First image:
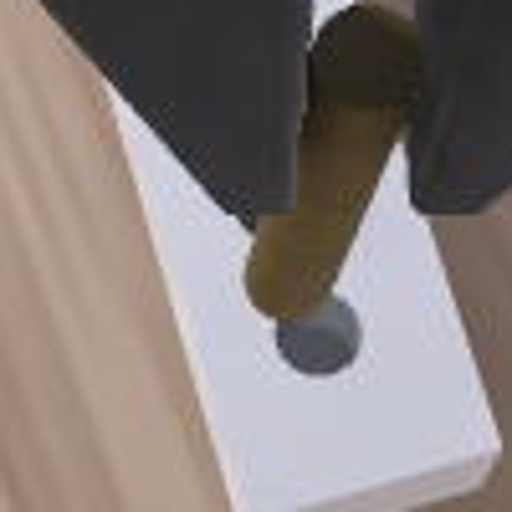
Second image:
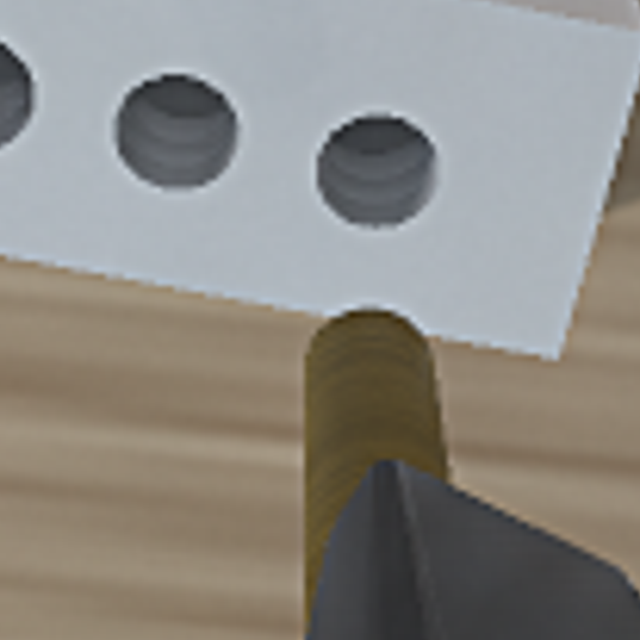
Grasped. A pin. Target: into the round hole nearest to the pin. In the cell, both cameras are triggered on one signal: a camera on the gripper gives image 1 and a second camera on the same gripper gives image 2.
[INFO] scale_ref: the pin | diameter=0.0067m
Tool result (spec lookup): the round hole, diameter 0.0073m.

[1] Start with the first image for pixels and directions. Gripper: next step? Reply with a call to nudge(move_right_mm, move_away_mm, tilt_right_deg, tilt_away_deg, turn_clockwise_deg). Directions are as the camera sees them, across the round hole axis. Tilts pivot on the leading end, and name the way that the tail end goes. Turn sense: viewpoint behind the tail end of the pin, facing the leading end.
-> nudge(2.9, 1.2, -5, -3, 0)

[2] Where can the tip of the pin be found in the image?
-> [288, 279]

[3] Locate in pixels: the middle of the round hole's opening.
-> [318, 333]

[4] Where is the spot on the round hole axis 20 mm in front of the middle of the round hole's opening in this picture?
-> [330, 261]

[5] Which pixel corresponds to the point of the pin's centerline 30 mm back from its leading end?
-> [345, 122]

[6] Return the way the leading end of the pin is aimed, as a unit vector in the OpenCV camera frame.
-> [-0.09, 0.34, 0.94]

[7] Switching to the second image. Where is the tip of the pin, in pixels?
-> [368, 368]

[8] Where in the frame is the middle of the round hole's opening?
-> [377, 172]

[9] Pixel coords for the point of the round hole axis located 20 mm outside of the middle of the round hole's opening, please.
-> [385, 333]

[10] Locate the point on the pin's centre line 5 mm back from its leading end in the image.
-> [371, 409]

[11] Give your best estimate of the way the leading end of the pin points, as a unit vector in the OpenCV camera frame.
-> [-0.03, -0.33, 0.94]

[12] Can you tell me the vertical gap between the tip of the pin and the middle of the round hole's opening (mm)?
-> 18.1 mm

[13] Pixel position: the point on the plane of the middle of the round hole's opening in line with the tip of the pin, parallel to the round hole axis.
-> [363, 219]

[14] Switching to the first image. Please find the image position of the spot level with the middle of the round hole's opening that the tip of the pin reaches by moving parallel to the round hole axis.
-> [281, 342]

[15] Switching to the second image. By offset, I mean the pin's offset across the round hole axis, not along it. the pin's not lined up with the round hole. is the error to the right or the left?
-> to the left

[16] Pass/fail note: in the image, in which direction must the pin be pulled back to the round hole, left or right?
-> Right

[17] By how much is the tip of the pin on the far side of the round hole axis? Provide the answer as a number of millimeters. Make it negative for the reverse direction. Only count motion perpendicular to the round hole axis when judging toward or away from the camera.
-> 3.0
